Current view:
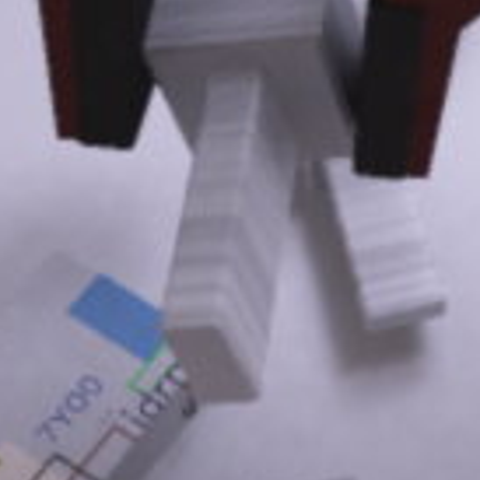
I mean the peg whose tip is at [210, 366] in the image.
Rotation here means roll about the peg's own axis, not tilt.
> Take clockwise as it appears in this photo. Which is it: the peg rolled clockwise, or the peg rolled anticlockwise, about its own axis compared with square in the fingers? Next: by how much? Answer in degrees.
anticlockwise, 16.5°
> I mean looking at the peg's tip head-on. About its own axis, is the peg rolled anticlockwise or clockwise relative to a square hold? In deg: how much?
anticlockwise, 16.5°
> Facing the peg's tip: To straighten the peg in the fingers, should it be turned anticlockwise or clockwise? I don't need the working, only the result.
clockwise
